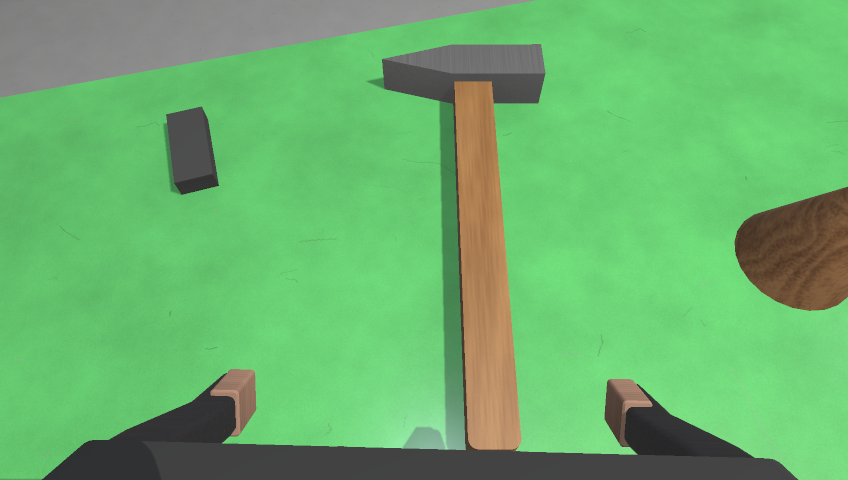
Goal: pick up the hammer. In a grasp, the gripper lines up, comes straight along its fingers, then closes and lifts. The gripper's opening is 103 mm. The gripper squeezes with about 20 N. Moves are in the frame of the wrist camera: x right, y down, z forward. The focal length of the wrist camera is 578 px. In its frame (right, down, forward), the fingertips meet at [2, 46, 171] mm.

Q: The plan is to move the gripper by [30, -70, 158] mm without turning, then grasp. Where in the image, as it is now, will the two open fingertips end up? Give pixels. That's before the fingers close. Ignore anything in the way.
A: [388, 195] and [570, 199]

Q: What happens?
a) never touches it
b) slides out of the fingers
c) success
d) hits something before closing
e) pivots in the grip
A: e

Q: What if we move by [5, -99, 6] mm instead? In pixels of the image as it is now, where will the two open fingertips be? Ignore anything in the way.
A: [278, 62] and [615, 68]

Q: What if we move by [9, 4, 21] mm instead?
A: [300, 387] and [610, 395]
